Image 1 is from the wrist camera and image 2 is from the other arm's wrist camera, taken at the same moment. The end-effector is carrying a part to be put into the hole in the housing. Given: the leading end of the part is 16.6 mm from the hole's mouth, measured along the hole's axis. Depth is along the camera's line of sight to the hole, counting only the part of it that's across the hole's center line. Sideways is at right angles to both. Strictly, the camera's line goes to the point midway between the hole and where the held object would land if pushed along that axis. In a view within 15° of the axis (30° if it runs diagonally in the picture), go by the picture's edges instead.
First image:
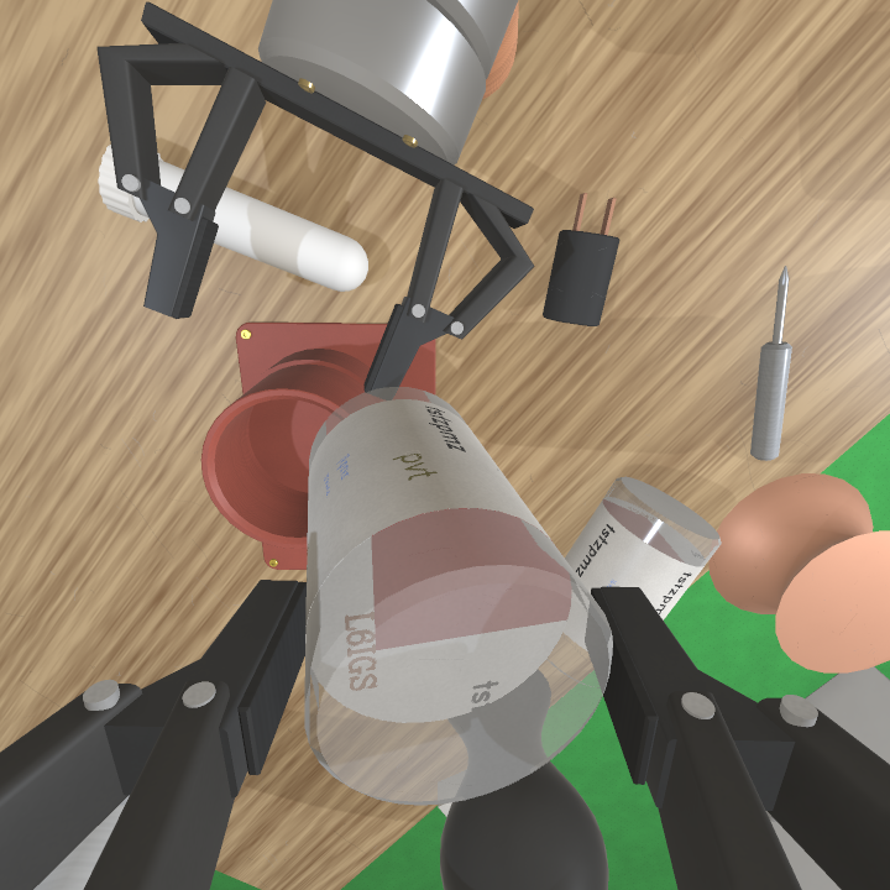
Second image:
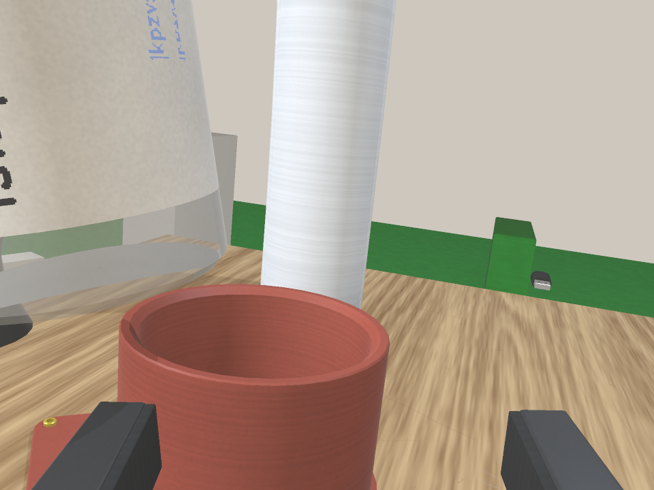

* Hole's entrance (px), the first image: [290, 474]
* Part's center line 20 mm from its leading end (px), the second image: [67, 177]

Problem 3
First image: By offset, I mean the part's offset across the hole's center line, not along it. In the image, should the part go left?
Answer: Yes

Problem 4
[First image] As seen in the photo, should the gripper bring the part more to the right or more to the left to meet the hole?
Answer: It should bring it more to the left.
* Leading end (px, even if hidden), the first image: [393, 463]
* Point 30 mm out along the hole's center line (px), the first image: [268, 511]
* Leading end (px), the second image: [88, 275]
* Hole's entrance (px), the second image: [258, 323]
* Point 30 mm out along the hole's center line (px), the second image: [267, 206]
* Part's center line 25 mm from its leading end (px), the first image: [405, 499]
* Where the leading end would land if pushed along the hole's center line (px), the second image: [87, 351]
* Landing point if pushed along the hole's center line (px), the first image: [396, 446]

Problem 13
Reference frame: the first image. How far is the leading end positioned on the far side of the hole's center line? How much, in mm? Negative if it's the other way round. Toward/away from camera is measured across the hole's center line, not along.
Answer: -25.7

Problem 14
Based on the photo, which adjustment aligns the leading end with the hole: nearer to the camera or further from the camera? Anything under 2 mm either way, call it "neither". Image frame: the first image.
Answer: Further
